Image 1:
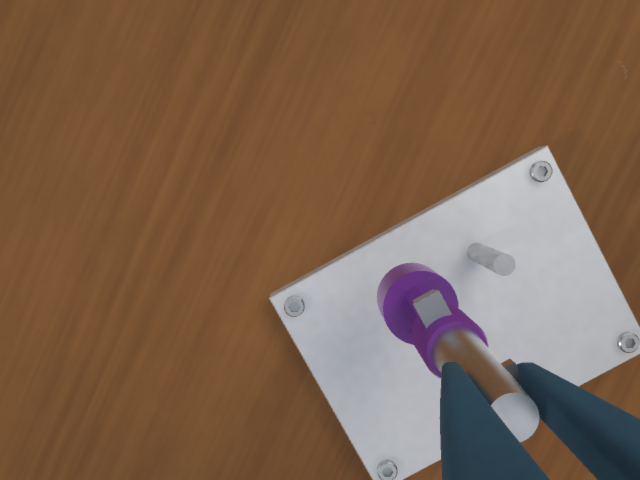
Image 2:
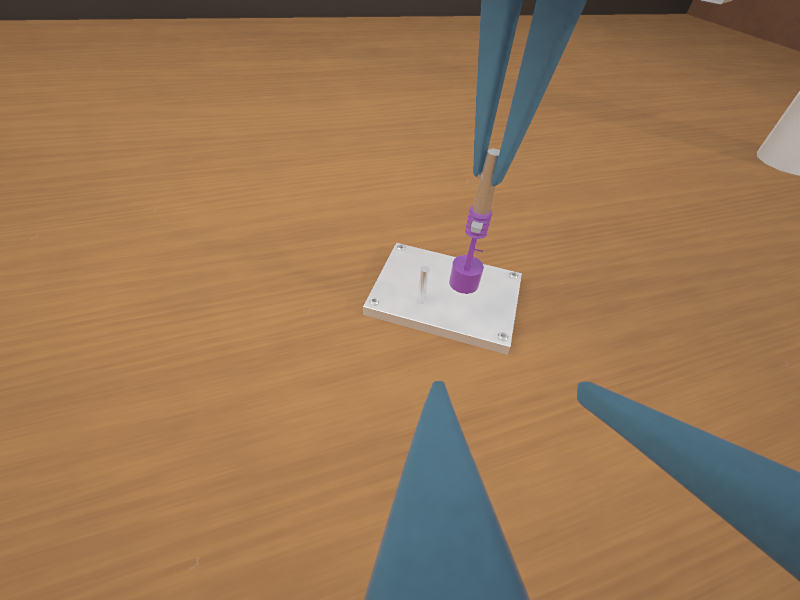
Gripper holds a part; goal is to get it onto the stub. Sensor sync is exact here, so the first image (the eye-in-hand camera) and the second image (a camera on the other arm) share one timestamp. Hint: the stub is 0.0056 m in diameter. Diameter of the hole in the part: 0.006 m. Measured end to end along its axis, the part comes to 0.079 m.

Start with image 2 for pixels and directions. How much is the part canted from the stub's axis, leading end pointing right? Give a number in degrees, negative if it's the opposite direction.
0
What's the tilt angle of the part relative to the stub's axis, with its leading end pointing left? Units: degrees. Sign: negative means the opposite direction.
0
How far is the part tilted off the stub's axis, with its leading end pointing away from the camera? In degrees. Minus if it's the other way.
0
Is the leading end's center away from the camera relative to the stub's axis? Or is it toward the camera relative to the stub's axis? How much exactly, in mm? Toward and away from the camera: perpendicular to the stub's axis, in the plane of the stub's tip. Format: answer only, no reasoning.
Toward, 7 mm
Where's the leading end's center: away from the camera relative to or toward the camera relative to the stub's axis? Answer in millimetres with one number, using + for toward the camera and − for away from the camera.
7
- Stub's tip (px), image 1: (504, 264)
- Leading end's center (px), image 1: (411, 296)
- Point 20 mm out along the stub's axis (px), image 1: (532, 277)
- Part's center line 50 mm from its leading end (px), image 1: (457, 352)
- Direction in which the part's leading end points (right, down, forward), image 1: [-0.01, -0.10, 0.99]
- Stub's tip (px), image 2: (425, 268)
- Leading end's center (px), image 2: (463, 283)
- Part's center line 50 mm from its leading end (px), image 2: (481, 209)
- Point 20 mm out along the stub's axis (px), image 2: (428, 241)
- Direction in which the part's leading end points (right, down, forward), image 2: [-0.06, 0.70, 0.72]
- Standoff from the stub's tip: 0 mm
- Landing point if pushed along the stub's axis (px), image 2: (463, 283)
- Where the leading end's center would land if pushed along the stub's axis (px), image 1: (410, 296)
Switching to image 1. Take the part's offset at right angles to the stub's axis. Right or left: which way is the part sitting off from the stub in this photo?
left
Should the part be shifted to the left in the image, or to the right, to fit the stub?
It should be shifted to the right.
